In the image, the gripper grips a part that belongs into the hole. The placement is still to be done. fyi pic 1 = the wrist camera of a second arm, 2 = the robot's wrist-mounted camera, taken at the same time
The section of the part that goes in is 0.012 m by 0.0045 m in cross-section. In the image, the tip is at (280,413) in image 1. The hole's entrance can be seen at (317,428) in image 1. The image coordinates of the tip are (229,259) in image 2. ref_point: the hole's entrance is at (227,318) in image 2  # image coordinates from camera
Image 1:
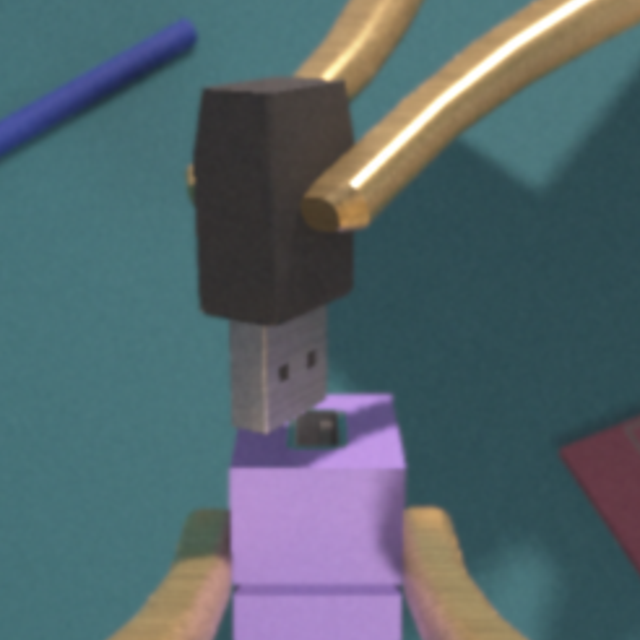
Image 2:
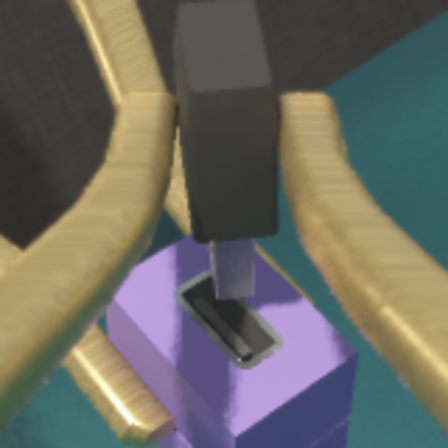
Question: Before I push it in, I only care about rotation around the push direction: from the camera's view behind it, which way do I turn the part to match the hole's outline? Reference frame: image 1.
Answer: Counterclockwise
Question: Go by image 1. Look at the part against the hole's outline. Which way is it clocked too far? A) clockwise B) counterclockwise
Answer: A
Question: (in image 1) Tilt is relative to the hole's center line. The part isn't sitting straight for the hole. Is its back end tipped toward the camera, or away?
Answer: Toward
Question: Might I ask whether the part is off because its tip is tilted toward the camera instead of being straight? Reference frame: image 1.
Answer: No
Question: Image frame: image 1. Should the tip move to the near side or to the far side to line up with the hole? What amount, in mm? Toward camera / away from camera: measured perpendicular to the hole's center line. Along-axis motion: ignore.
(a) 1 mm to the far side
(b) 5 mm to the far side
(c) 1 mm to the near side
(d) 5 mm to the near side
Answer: b
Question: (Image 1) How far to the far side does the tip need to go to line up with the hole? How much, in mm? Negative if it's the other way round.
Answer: 5
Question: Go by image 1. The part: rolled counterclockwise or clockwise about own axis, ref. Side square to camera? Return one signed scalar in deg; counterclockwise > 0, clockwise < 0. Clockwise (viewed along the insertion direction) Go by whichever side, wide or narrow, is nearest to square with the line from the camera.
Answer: -33
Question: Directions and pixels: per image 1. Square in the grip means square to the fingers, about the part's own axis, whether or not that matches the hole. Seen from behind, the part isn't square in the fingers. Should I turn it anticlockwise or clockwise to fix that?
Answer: clockwise
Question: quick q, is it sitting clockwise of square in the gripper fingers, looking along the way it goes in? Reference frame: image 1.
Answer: no
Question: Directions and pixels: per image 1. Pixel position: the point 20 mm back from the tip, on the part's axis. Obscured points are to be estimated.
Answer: (277,225)
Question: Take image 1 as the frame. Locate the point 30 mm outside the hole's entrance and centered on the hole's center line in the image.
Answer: (317,149)
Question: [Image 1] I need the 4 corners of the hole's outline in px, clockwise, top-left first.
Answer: (296,411), (338,411), (339,447), (294,447)
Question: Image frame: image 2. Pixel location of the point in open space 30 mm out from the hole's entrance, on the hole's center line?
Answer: (229,140)
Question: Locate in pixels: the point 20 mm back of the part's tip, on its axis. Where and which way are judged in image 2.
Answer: (225,138)
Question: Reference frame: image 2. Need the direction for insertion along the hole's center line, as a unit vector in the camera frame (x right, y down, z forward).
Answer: [0.03, 0.72, 0.69]
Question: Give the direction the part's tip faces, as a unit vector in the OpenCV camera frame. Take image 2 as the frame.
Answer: [0.05, 0.74, 0.67]
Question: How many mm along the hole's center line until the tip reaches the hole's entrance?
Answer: 3 mm
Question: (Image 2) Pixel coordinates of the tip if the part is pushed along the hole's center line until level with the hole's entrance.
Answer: (229,276)
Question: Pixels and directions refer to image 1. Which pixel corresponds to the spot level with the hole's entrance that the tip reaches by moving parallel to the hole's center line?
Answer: (280,442)
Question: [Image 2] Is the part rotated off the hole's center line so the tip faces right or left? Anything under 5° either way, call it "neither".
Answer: neither
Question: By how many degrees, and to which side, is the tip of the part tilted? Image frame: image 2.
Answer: 2° to the right
